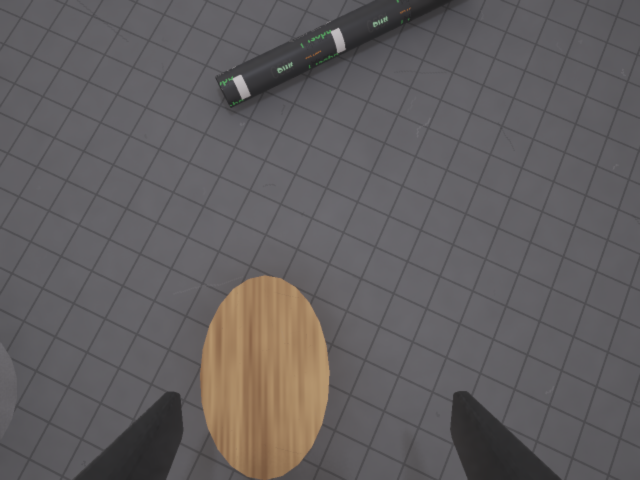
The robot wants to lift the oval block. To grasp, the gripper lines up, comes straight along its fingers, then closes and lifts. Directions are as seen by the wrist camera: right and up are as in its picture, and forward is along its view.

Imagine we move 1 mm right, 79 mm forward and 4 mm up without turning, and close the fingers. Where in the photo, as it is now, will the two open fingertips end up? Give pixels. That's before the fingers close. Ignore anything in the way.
(240, 332) and (400, 332)

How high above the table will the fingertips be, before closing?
6 mm

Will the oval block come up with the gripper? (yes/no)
no
